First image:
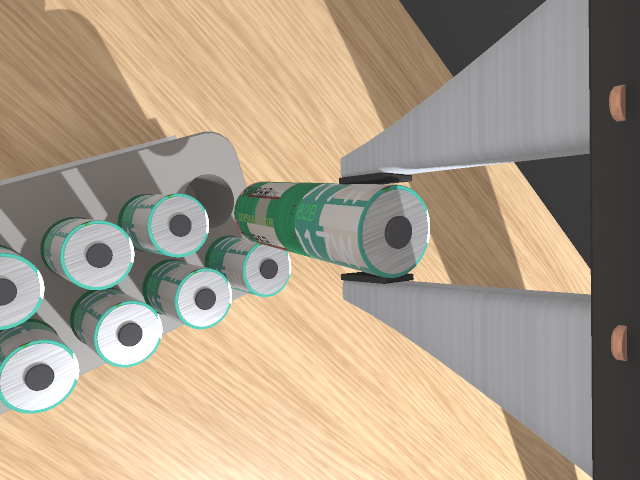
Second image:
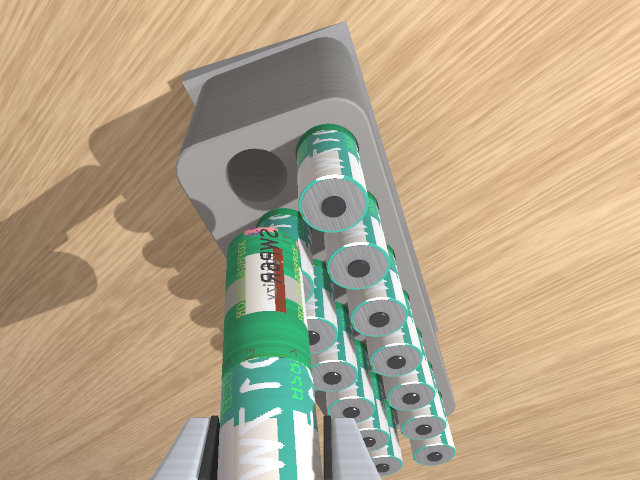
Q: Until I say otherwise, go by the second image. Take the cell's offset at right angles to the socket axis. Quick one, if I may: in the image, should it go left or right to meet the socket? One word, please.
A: left
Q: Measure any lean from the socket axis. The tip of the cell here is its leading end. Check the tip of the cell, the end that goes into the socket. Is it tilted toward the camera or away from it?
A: Toward the camera
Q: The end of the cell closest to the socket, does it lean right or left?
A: It leans left.
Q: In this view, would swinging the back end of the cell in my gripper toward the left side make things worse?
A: No
